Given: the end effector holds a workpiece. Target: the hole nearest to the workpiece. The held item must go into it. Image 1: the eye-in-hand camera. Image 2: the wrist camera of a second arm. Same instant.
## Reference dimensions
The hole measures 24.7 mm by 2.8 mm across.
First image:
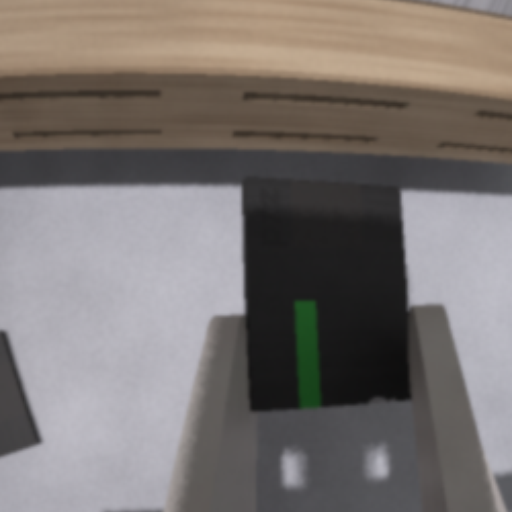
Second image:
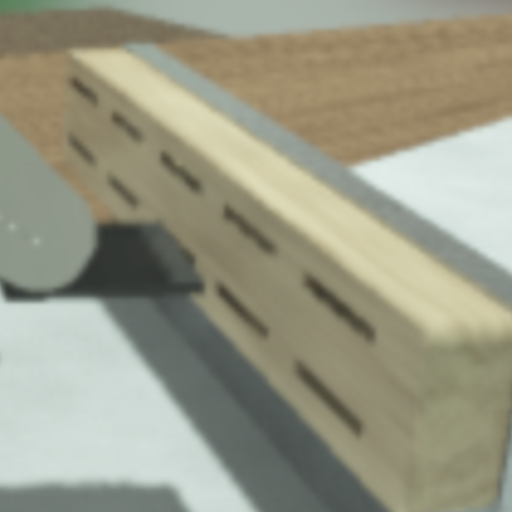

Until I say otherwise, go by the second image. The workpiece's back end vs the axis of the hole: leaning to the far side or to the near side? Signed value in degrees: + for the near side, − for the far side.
0

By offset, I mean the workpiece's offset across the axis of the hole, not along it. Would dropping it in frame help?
No

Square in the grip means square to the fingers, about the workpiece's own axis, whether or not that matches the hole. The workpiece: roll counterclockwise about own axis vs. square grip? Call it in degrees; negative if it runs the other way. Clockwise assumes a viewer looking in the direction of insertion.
-23

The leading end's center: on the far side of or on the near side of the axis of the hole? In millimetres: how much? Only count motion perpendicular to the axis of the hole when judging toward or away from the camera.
far side, 1 mm

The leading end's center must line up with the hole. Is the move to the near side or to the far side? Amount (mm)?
near side, 1 mm

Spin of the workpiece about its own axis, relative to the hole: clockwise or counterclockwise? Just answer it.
clockwise

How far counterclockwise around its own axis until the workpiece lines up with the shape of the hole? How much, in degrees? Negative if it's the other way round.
7

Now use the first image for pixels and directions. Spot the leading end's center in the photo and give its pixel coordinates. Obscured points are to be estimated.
x=323, y=183

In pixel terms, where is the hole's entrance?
x=328, y=100

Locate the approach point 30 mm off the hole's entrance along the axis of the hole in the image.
x=338, y=307

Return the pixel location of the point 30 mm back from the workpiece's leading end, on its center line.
x=334, y=392

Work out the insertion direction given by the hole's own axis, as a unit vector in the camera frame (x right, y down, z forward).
[-0.05, -0.99, 0.13]

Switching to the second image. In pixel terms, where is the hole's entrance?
x=248, y=231

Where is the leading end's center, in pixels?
x=182, y=256

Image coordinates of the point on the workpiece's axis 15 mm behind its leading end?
x=95, y=259

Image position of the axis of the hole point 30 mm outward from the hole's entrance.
x=74, y=234

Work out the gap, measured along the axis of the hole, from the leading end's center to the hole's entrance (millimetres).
11 mm

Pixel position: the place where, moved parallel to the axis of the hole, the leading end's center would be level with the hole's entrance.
x=246, y=254

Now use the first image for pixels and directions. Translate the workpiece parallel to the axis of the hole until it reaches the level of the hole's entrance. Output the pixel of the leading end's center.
x=320, y=112
